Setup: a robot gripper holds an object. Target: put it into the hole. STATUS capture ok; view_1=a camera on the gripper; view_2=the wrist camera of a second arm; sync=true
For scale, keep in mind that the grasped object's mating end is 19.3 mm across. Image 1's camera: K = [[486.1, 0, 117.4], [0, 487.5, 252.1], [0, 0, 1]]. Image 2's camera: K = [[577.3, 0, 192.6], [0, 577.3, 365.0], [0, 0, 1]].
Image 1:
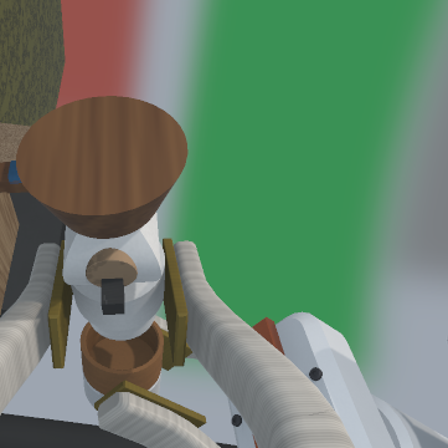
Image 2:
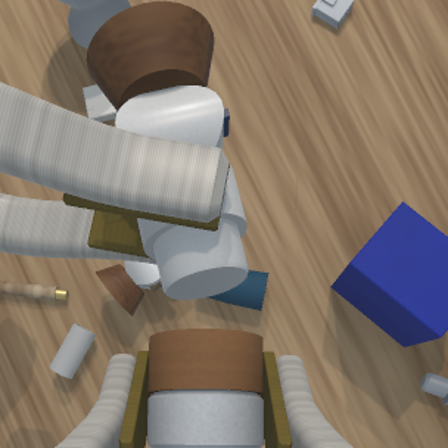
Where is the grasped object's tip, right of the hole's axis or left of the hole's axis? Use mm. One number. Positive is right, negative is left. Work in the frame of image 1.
0.0
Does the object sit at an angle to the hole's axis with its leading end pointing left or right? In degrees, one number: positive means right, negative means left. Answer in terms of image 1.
4
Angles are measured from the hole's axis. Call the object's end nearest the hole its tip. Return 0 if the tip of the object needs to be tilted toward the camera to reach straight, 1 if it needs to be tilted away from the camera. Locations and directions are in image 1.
0
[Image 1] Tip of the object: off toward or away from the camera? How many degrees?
Away, 13°
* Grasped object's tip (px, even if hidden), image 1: [121, 310]
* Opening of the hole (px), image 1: [121, 338]
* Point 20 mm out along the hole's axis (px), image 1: [121, 290]
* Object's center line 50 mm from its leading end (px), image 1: [105, 184]
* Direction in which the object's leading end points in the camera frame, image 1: [0.07, 0.59, 0.81]
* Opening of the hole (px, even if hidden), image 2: [206, 339]
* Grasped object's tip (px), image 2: [206, 284]
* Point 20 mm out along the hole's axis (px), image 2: [206, 250]
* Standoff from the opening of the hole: 12.3 mm
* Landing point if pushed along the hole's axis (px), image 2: [206, 339]
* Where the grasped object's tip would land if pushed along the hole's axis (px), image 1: [121, 338]
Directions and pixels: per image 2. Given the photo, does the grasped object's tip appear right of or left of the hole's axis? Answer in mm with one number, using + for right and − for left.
0.1
